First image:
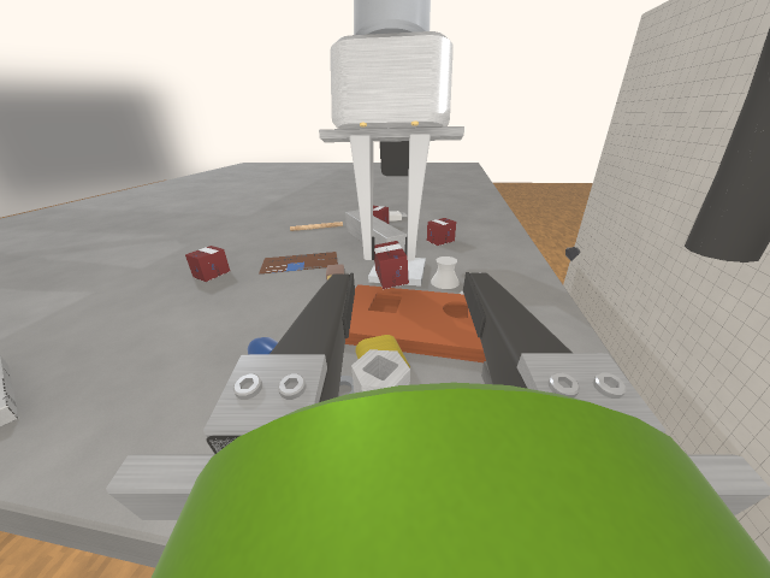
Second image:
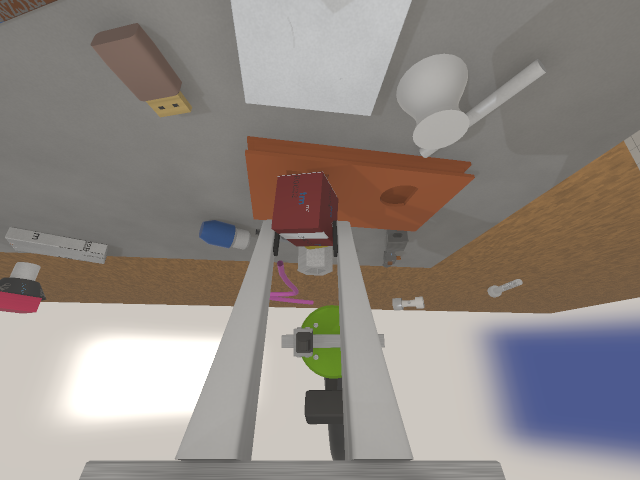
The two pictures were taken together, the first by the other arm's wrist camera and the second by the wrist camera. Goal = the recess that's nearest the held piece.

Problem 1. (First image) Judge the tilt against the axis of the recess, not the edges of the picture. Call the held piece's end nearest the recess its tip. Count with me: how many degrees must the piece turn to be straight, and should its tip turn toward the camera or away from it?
6.8 degrees, toward the camera.
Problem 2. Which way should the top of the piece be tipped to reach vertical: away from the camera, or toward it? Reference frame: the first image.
away
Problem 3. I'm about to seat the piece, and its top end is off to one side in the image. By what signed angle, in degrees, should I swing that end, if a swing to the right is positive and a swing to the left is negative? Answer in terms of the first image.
4.2°
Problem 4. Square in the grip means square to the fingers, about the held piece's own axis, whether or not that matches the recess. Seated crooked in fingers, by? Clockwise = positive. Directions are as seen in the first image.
-18.6°
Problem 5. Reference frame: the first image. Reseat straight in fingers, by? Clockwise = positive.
+18.6°
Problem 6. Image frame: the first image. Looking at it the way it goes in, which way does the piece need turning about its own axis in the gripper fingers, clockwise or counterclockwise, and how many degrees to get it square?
18.6° clockwise
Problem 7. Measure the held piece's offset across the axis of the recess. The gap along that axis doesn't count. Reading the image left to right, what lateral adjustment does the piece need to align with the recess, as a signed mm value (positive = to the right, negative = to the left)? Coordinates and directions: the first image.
-5 mm
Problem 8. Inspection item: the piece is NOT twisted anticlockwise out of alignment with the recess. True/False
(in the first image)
False
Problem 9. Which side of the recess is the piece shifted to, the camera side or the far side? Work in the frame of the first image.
The far side, 18 mm.
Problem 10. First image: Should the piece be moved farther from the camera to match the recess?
No
